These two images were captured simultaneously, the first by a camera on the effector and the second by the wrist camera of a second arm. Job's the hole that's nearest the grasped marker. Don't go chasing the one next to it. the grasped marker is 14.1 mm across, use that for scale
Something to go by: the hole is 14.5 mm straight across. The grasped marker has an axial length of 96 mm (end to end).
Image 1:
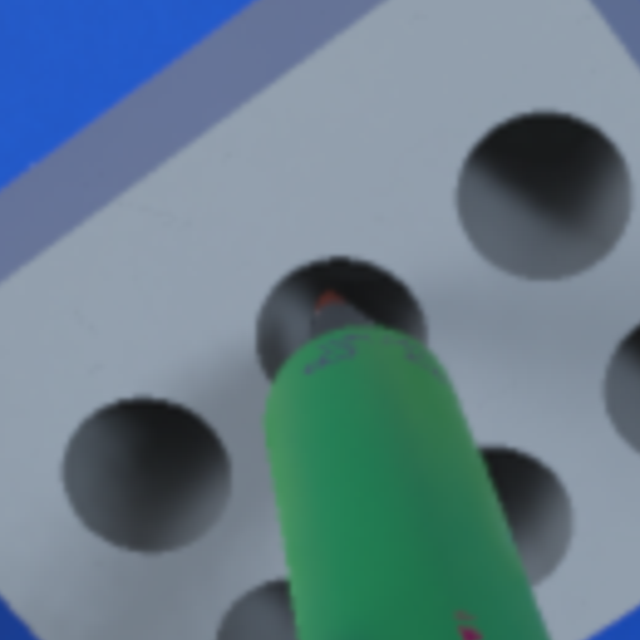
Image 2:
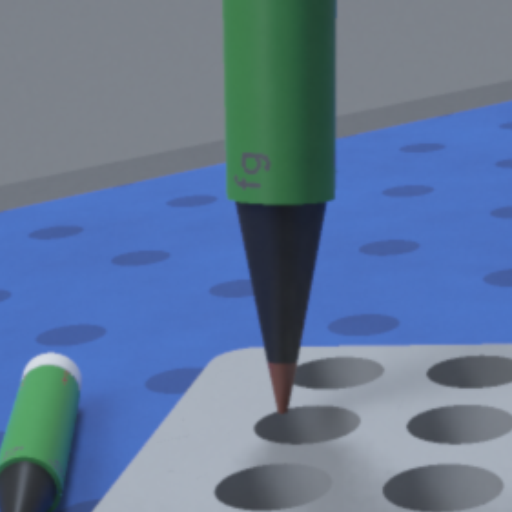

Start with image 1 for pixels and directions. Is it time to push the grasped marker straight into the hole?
No. Tilt the grasped marker's back end 7.3° to the left and 2.7° further from the camera, pivoting on its leading end. Shift the grasped marker 1 mm to the right and 4 mm further from the camera. Then push it straight in.
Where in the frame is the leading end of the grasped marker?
[329, 300]
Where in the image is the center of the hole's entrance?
[341, 339]
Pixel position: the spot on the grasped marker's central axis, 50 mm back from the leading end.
[393, 536]
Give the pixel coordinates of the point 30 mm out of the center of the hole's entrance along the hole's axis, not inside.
[322, 482]
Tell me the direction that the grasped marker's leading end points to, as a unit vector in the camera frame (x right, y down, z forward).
[-0.14, -0.34, 0.93]
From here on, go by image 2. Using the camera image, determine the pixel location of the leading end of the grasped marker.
[282, 412]
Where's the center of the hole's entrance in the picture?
[307, 424]
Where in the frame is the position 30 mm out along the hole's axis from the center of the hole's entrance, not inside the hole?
[287, 200]
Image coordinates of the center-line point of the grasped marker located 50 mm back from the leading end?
[279, 18]
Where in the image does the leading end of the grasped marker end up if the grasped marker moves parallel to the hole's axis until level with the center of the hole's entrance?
[283, 420]
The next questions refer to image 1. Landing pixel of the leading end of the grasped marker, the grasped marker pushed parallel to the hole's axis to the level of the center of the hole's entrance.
[330, 295]
